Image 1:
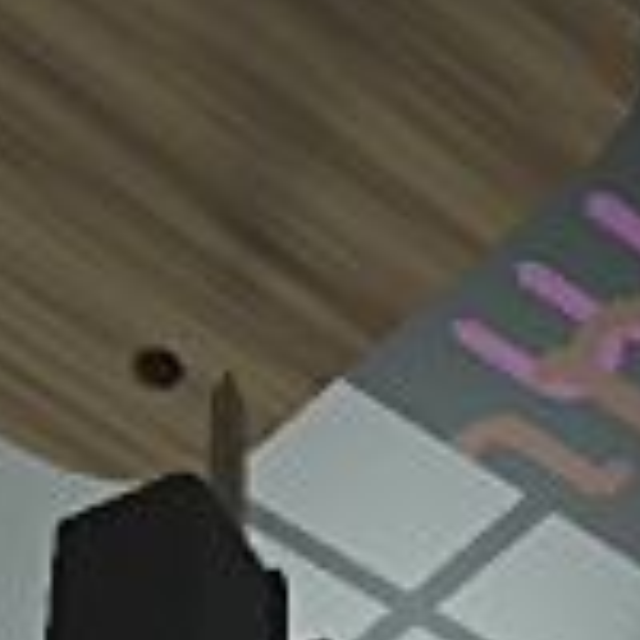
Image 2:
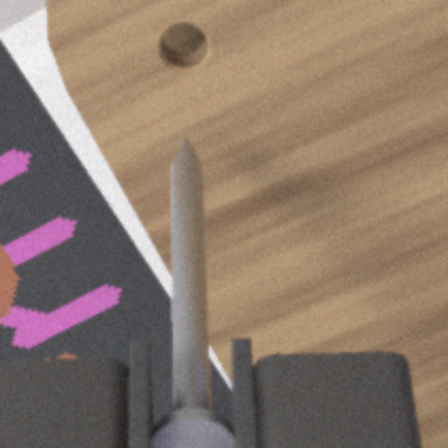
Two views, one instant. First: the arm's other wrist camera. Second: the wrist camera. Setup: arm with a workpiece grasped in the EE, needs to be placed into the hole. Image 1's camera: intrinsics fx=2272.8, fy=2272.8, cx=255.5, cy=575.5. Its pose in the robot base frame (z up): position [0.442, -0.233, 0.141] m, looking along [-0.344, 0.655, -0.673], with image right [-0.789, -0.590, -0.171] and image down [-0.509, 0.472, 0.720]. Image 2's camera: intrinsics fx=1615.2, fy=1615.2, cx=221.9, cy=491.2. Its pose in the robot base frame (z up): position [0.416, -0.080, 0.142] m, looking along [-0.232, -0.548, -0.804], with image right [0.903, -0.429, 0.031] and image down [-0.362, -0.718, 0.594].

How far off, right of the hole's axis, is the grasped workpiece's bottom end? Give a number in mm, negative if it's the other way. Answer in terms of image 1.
+5.1
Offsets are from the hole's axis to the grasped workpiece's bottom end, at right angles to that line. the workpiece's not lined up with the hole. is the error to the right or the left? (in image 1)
to the right
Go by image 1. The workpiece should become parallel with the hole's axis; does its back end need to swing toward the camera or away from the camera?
Away
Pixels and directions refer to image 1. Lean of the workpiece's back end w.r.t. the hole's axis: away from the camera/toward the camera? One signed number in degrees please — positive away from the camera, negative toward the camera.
-7
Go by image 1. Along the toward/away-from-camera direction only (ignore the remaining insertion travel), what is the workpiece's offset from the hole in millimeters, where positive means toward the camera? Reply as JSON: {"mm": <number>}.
{"mm": 4.3}
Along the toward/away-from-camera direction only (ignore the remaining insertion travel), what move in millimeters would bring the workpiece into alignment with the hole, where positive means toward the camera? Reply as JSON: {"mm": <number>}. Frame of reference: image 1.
{"mm": -4.3}
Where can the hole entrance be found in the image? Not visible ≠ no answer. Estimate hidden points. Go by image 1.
(156, 369)
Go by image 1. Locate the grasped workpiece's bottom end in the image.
(227, 371)
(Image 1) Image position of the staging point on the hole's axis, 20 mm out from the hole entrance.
(99, 558)
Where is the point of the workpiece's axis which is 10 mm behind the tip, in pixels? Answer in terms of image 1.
(227, 457)
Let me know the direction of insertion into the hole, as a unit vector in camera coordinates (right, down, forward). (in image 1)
[0.17, -0.72, 0.67]
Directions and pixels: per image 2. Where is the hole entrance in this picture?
(185, 47)
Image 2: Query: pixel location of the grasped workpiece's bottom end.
(185, 139)
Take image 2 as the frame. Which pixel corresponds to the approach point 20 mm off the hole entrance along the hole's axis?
(188, 153)
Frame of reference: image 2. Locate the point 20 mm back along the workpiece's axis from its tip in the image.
(189, 301)
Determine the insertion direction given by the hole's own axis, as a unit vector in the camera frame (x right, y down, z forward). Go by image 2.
[-0.03, -0.59, 0.80]
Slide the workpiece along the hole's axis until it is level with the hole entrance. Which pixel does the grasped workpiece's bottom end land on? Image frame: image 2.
(185, 125)
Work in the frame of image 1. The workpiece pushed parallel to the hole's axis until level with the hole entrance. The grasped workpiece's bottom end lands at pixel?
(234, 347)
